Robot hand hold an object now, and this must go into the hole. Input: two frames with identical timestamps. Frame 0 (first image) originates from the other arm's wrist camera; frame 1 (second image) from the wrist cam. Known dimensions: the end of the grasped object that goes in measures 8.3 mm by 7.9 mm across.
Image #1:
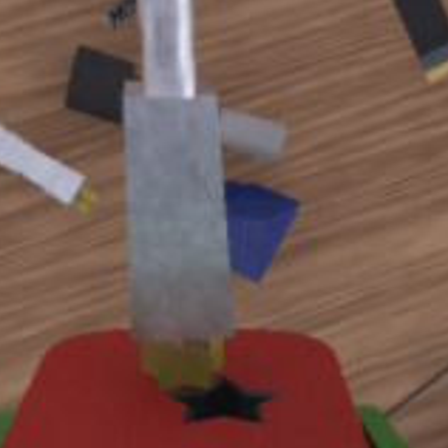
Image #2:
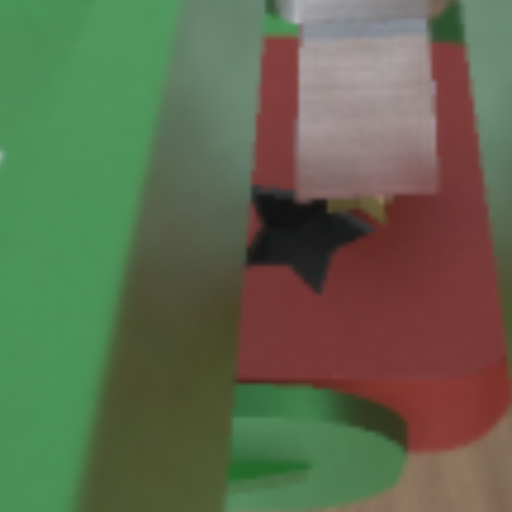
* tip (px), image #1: (183, 375)
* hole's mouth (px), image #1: (223, 400)
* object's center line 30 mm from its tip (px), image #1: (166, 49)
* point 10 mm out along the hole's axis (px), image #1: (223, 299)
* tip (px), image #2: (368, 184)
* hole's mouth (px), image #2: (302, 226)
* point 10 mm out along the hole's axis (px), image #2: (301, 167)
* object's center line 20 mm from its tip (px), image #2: (364, 51)
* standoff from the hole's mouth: 0.3 mm
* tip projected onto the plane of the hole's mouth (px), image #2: (368, 186)
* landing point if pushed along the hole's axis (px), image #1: (183, 378)
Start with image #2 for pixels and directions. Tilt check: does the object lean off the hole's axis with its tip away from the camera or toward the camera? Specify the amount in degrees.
toward, 2°
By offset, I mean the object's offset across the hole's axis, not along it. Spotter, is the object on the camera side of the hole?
No
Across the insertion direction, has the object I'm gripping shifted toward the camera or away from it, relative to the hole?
It has shifted away from the camera.
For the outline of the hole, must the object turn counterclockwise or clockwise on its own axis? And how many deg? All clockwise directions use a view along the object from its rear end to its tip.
clockwise, 4°
